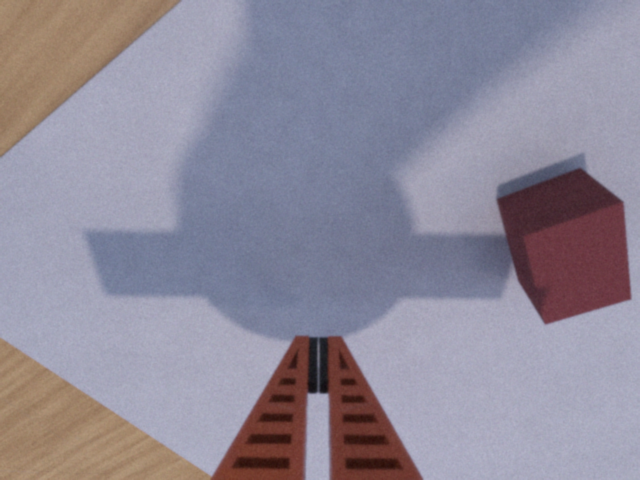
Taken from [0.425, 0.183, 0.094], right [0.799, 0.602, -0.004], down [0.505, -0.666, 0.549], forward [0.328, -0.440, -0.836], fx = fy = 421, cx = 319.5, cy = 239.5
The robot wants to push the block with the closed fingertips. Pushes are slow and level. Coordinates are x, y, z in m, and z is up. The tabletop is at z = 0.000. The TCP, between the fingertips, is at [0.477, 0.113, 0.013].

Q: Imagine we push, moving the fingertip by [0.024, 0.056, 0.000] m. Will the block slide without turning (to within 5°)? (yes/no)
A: no

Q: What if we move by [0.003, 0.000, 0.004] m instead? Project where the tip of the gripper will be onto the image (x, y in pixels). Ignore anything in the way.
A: [329, 357]

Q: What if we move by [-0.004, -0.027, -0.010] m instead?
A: [259, 360]
